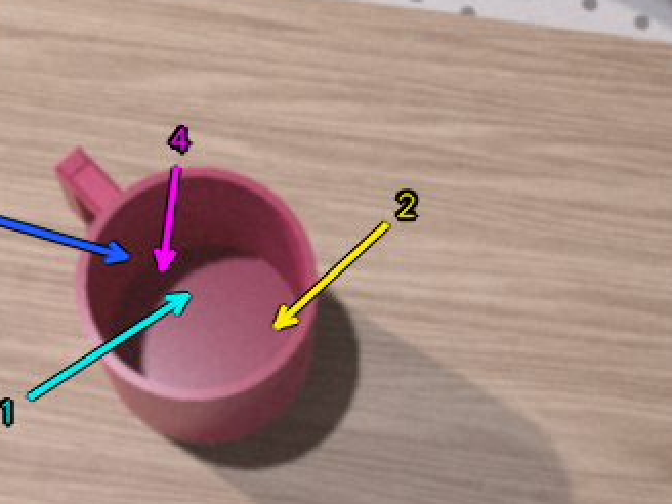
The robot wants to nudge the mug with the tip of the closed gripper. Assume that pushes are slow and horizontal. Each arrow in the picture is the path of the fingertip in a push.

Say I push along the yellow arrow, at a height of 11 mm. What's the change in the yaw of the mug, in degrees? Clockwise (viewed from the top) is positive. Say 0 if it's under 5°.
16
